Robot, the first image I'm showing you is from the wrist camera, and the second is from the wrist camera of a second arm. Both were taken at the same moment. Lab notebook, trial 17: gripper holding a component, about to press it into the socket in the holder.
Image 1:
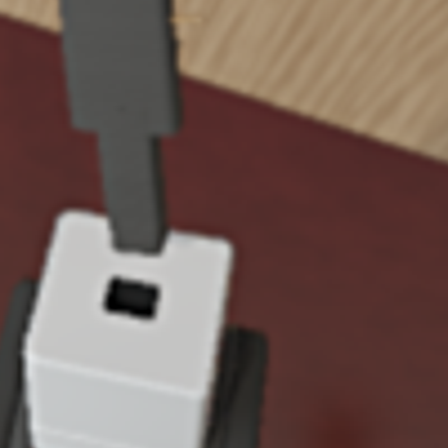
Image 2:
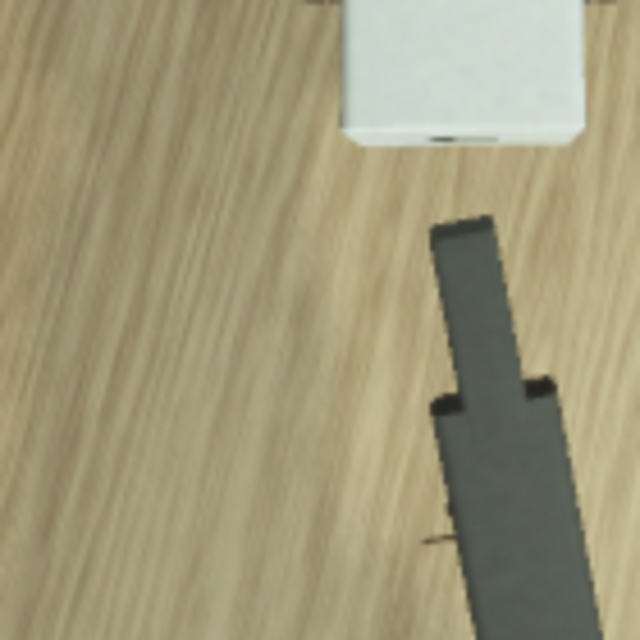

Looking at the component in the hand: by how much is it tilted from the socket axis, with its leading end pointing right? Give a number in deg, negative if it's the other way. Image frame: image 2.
-10
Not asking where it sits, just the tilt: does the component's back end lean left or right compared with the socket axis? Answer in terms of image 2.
Right
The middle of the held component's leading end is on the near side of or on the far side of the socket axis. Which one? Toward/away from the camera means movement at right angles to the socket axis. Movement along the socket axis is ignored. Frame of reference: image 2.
Far side
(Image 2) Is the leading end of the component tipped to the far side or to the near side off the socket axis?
Near side
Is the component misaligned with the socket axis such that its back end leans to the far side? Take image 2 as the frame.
Yes
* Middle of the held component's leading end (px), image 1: (140, 242)
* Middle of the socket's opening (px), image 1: (131, 298)
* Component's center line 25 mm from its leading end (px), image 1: (119, 36)
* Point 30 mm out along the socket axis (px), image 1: (137, 138)
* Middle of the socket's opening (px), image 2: (463, 138)
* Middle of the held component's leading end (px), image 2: (461, 227)
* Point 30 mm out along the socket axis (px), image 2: (467, 521)
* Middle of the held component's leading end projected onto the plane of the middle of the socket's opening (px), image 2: (460, 140)
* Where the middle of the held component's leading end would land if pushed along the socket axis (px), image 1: (139, 277)
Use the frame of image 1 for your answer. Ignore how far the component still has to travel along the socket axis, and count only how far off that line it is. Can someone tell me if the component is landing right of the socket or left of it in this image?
It's landing right of it.
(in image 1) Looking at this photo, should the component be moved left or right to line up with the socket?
It should be moved left.
